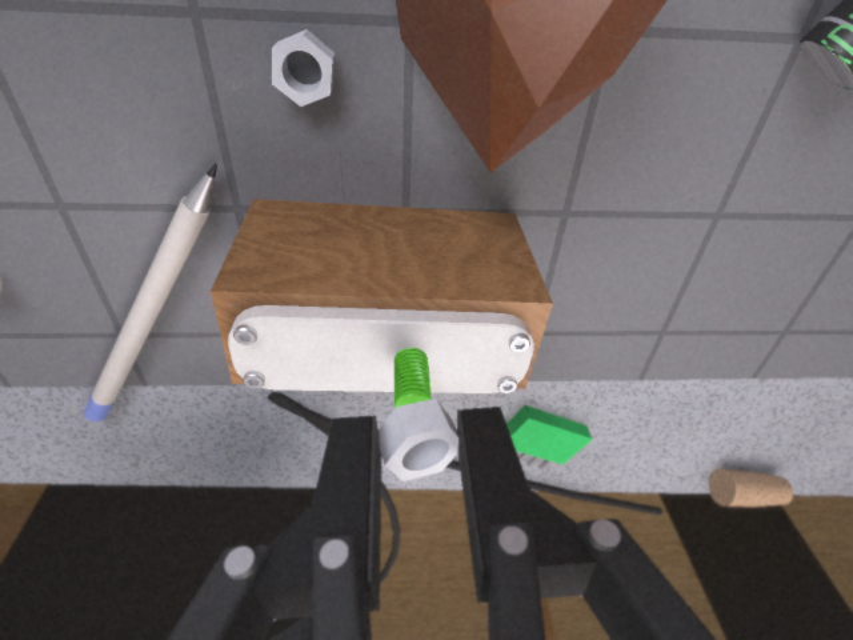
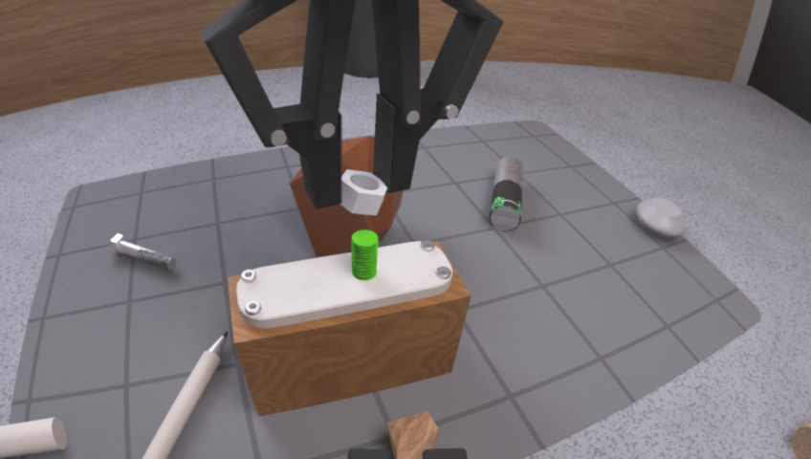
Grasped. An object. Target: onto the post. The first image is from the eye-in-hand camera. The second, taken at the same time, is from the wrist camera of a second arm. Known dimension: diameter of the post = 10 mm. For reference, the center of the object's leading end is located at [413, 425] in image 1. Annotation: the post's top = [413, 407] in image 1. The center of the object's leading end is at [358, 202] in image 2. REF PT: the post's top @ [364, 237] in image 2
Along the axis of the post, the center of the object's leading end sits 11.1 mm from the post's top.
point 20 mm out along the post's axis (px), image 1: [416, 476]
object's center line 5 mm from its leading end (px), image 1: [420, 442]
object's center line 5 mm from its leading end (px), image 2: [362, 190]
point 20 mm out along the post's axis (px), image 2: [366, 191]
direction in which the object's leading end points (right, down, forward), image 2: [-0.32, 0.80, 0.51]
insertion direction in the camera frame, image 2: [-0.07, 0.78, 0.62]
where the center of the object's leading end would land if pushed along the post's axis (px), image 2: [357, 226]
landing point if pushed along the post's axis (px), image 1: [411, 389]
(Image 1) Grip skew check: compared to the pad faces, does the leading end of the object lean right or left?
left
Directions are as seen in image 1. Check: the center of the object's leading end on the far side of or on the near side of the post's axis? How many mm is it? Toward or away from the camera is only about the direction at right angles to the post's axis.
6.9 mm to the near side
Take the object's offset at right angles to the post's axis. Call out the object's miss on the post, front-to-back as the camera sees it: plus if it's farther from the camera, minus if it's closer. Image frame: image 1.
-6.9 mm
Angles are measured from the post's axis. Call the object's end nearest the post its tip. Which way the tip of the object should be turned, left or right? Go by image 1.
It should be turned to the right.
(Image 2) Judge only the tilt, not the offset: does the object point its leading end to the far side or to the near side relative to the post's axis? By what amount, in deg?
5° to the near side
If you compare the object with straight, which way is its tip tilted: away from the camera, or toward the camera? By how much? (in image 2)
Toward the camera, 5 degrees
